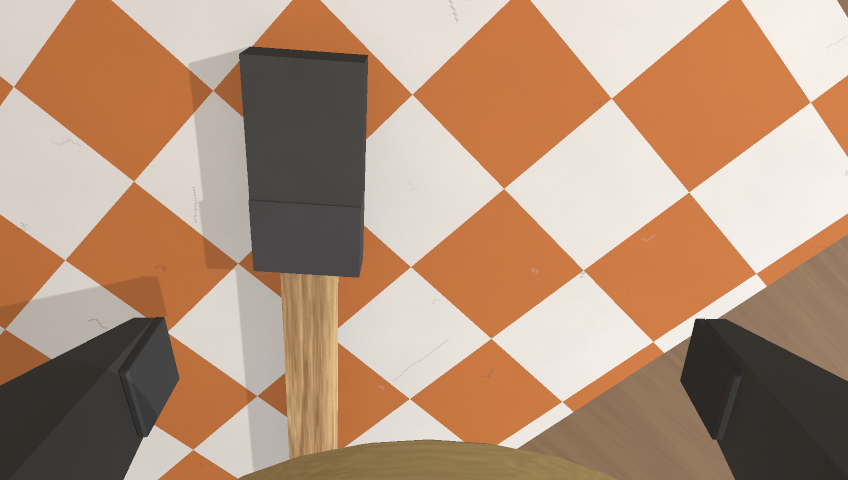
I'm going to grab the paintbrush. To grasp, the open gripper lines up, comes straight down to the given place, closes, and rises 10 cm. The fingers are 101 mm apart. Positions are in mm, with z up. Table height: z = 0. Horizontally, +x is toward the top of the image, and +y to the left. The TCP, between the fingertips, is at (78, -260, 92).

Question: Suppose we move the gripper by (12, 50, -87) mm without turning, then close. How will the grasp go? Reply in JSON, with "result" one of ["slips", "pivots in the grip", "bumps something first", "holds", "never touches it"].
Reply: {"result": "holds"}
